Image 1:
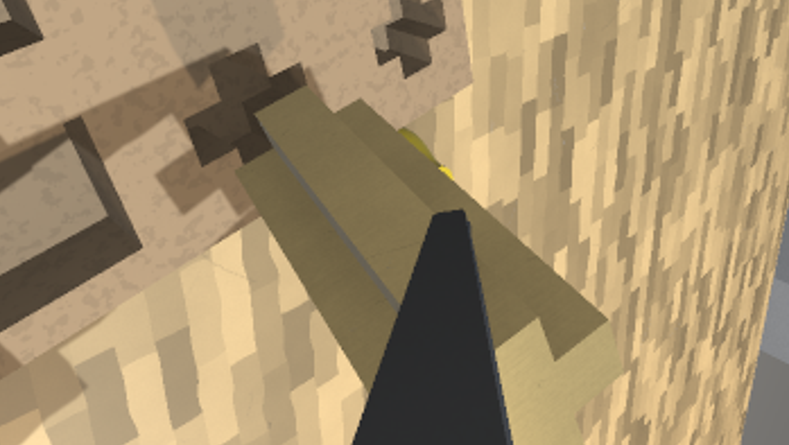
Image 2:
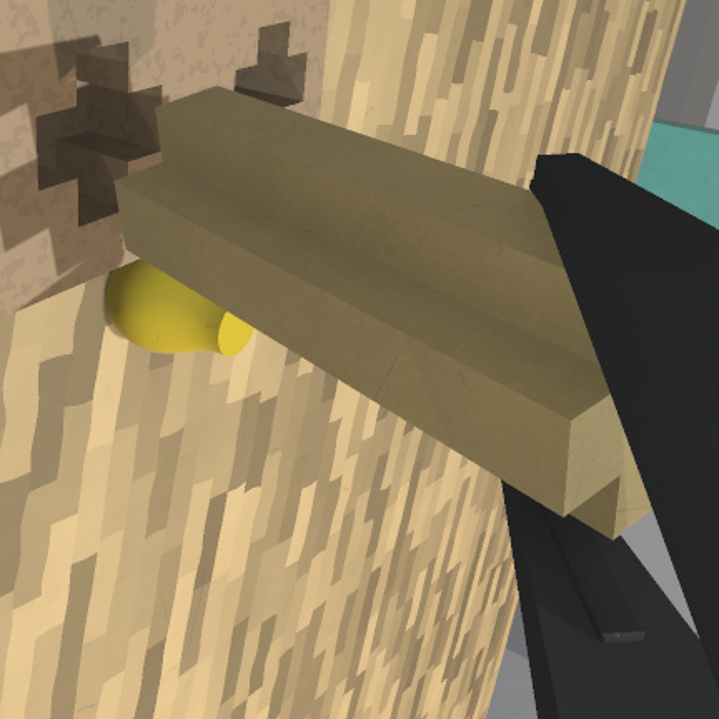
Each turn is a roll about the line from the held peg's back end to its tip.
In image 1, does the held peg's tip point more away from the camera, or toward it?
away

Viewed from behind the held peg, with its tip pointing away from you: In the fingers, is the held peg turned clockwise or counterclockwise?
counterclockwise

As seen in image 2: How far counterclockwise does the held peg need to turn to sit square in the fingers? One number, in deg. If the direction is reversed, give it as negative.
-2
